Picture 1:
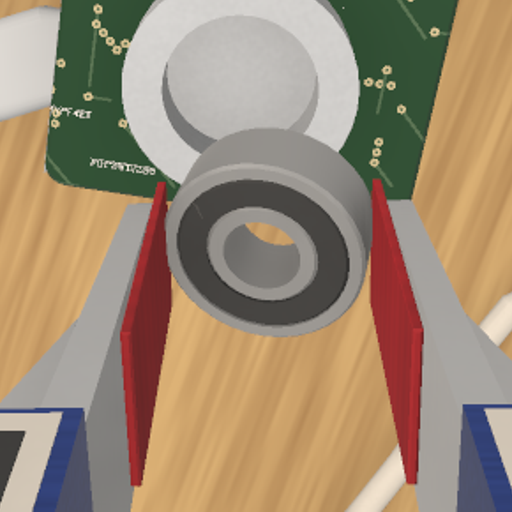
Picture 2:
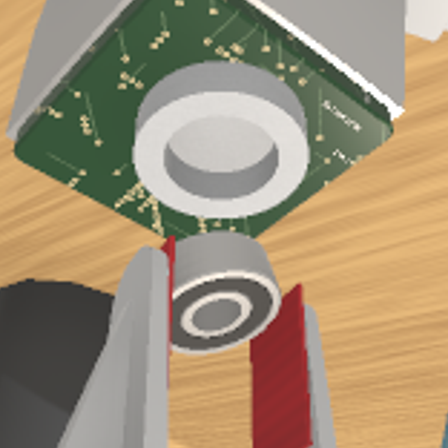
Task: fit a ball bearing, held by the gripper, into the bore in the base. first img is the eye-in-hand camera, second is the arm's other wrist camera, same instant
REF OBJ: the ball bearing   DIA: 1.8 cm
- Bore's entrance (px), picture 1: (240, 91)
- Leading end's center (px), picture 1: (277, 214)
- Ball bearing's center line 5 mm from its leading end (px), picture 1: (265, 245)
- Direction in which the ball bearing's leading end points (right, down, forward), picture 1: [0.23, -0.43, 0.87]
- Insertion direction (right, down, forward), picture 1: [0.02, -0.32, 0.95]
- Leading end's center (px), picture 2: (204, 277)
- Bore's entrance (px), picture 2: (221, 159)
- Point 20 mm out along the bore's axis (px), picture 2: (220, 253)
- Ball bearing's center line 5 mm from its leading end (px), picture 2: (213, 305)
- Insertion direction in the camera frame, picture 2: [0.00, -0.81, 0.59]
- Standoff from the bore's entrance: 28 mm
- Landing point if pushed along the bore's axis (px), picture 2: (207, 140)
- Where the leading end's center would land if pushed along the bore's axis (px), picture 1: (273, 111)

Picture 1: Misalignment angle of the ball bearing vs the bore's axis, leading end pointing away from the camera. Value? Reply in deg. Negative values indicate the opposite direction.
-7.9

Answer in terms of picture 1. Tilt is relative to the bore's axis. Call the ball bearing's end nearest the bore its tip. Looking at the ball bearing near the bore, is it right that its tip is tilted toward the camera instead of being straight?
Yes

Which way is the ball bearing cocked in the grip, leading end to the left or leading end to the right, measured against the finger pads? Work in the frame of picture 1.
Right

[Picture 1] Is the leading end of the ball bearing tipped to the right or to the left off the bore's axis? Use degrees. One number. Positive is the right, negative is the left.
12.4

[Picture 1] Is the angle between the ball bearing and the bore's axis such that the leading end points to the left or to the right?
Right

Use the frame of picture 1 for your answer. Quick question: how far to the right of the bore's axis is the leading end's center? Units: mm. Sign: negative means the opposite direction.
4

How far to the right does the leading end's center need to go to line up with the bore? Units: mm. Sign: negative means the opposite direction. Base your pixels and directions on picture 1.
-4

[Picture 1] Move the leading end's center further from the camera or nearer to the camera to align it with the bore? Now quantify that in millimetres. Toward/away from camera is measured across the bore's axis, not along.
Nearer, 2 mm

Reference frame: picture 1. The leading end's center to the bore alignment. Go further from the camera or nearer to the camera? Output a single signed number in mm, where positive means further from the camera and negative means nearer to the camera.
-2

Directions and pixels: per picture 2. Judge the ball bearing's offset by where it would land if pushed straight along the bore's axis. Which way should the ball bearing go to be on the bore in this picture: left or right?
right

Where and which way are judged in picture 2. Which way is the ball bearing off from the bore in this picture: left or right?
left

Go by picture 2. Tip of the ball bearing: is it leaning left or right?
Left.
